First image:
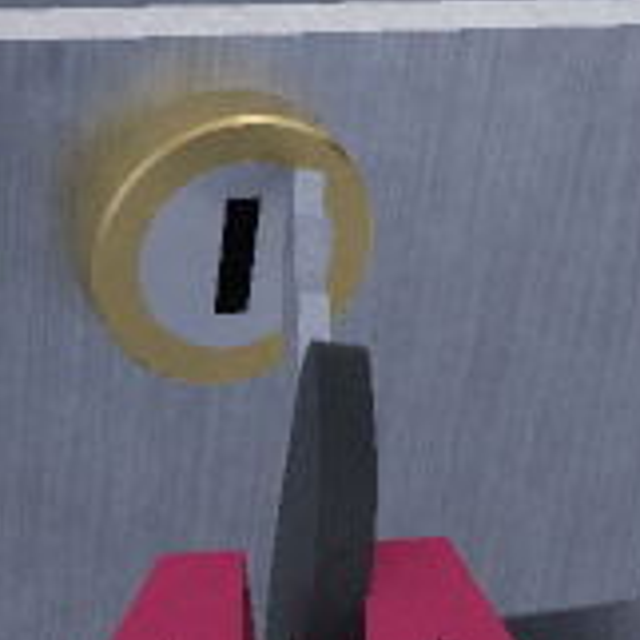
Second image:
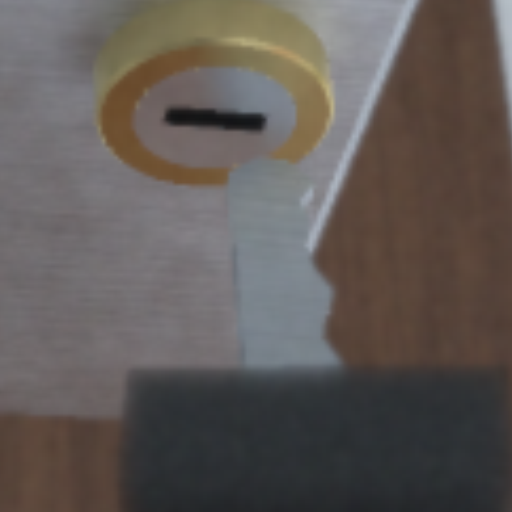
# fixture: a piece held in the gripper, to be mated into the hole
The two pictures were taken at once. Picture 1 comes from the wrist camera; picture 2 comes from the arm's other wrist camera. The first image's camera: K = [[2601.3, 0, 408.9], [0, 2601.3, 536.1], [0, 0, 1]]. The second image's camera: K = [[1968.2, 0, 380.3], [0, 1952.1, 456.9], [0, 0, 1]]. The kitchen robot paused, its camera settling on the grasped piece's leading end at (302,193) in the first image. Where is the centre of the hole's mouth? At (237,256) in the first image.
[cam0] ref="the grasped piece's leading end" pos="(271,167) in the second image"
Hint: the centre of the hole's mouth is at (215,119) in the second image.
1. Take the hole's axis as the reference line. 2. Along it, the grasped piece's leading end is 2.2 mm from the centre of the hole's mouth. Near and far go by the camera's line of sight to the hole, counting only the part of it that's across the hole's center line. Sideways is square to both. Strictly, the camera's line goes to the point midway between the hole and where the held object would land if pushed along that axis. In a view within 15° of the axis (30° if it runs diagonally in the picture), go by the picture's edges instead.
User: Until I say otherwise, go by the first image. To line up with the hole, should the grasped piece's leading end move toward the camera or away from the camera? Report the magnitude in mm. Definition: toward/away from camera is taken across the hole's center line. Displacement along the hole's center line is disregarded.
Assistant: Away, 2.1 mm

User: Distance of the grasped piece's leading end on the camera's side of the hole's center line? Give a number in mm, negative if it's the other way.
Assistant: 2.1

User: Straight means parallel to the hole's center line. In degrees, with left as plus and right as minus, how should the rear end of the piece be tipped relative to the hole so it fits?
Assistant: -18°

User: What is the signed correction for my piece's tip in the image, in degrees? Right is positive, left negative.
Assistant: -18°

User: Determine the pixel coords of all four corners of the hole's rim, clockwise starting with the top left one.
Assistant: (226,198), (261,197), (247,312), (213,314)

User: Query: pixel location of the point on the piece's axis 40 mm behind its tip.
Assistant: (313,552)

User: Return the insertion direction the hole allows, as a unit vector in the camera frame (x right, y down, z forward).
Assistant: [-0.39, -0.53, 0.75]

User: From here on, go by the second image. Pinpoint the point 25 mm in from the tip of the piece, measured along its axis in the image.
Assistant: (291,341)

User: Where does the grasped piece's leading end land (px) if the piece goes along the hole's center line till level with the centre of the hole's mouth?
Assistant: (270,147)

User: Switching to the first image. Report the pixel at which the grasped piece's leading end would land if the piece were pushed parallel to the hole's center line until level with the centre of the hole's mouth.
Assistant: (290,180)
